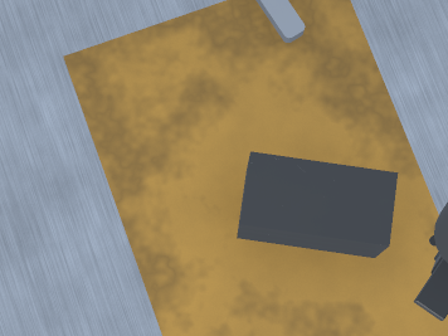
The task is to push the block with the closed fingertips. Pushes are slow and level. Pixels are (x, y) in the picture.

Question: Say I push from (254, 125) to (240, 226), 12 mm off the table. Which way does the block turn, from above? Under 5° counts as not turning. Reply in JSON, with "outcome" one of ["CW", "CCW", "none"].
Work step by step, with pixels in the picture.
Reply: In the picture, it goes mostly down.
The center of mass is at (314, 206). Projected to the push's height, it's at (311, 211).
The push's line passes left of the center of mass.
Pushing down, left of the center of mass, turns it counterclockwise.
Answer: {"outcome": "CCW"}
